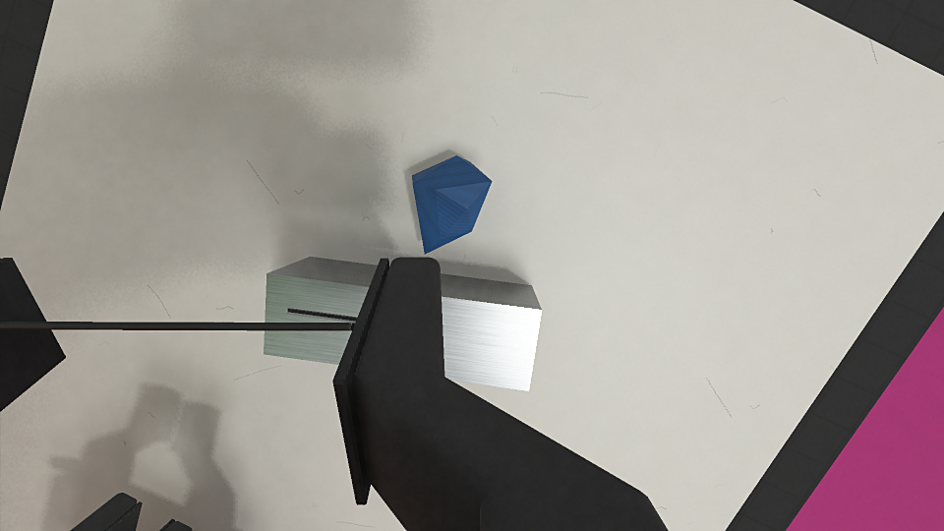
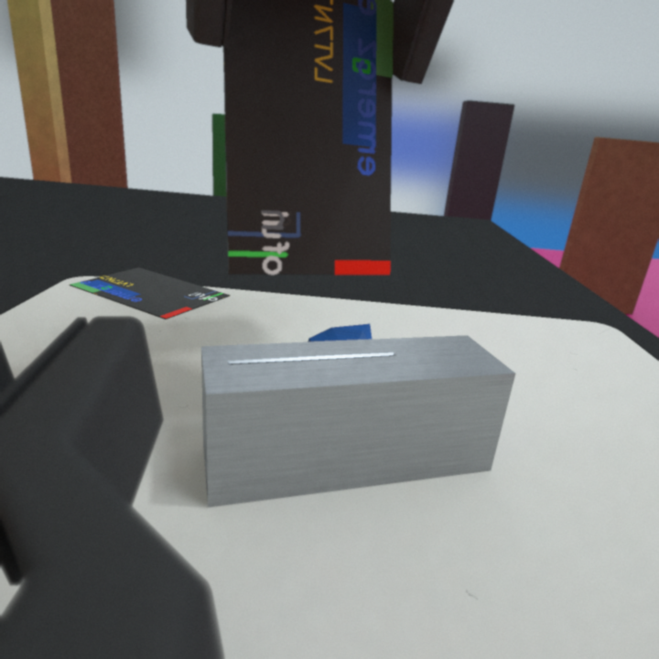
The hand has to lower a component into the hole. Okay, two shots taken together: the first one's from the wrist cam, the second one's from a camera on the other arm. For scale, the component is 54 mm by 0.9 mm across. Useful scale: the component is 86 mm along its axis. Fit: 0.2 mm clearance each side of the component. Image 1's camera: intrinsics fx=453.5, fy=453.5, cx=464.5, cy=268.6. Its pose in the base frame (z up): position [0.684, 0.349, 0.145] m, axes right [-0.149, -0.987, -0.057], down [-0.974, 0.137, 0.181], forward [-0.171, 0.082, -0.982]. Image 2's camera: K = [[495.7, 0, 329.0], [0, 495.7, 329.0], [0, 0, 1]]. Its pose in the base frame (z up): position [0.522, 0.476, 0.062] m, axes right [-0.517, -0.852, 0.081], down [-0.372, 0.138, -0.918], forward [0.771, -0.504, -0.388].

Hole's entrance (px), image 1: (361, 320)
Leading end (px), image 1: (337, 324)
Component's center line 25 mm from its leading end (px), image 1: (306, 324)
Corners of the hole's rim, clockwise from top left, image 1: (290, 309), (433, 328), (433, 332), (289, 312)
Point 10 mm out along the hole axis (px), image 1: (353, 329)
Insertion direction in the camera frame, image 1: [0.06, -0.18, 0.98]
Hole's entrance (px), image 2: (315, 358)
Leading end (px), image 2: (314, 274)
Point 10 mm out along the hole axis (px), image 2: (317, 329)
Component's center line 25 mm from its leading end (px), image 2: (314, 193)
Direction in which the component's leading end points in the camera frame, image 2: [0.00, 0.99, 0.11]
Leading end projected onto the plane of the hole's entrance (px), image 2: (309, 349)
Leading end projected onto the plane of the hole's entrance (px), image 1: (361, 302)
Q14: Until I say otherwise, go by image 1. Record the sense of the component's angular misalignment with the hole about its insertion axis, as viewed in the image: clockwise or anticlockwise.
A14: anticlockwise
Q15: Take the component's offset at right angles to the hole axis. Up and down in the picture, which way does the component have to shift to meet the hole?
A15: Down
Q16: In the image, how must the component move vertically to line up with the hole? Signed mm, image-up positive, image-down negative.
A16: -6.8 mm
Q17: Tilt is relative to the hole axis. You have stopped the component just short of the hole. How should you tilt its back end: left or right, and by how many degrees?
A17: Left, 2°
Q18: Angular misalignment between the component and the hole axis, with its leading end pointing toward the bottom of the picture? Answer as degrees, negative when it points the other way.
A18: 17
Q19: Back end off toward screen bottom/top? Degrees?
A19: Toward screen top, 17°
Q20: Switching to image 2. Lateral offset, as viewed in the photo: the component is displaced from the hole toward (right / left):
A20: Left
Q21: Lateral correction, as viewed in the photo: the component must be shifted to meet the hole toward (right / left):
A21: Right
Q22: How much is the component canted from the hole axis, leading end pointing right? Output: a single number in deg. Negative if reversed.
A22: 5
